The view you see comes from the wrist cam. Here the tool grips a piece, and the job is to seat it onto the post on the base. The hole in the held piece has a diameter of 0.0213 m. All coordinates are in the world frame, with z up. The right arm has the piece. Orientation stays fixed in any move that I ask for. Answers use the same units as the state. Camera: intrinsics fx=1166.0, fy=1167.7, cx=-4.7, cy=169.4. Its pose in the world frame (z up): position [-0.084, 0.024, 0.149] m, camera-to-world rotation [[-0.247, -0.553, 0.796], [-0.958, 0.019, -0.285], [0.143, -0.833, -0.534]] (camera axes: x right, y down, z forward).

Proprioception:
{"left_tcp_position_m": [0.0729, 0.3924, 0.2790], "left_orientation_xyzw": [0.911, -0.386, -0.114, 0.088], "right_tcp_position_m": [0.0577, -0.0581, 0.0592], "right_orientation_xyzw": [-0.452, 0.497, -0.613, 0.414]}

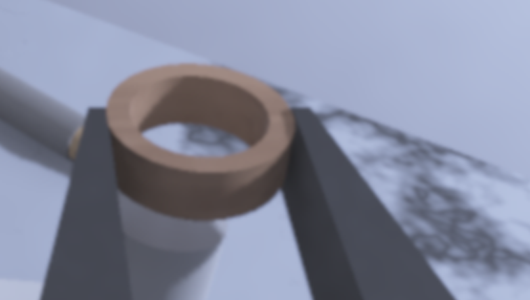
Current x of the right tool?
0.0577
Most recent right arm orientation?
[-0.452, 0.497, -0.613, 0.414]
